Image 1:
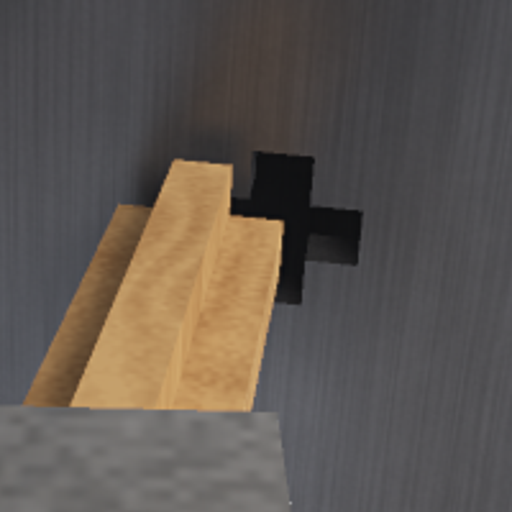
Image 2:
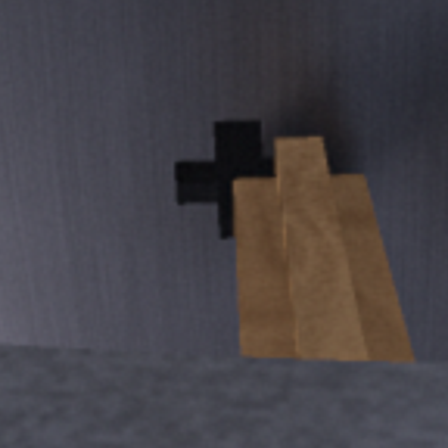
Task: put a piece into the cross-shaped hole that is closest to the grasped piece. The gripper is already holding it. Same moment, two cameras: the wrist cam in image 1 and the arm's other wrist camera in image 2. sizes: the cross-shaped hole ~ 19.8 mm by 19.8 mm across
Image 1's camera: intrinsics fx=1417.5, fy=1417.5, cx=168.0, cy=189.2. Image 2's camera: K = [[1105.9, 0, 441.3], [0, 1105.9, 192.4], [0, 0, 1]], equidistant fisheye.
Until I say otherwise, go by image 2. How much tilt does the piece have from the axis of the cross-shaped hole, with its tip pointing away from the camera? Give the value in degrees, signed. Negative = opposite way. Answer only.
-1

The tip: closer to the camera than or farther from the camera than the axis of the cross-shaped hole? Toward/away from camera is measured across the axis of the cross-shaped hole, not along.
Farther

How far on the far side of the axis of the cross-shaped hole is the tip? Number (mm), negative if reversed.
1

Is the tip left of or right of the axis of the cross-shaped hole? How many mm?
Right, 9 mm

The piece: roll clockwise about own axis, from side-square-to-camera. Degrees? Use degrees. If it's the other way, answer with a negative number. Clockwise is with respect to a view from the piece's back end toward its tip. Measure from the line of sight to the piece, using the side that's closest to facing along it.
6
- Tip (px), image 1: [199, 235]
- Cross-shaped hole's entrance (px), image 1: [277, 229]
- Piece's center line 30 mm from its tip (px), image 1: [156, 365]
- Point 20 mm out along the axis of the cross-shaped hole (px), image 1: [259, 311]
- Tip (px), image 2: [299, 194]
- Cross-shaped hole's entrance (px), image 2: [240, 180]
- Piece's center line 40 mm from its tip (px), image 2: [322, 351]
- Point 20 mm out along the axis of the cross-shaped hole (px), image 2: [242, 243]
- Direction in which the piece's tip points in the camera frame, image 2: [-0.18, -0.46, 0.87]
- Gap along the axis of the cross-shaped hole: 5 mm
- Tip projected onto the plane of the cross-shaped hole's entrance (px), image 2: [297, 181]
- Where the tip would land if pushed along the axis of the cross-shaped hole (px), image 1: [205, 218]
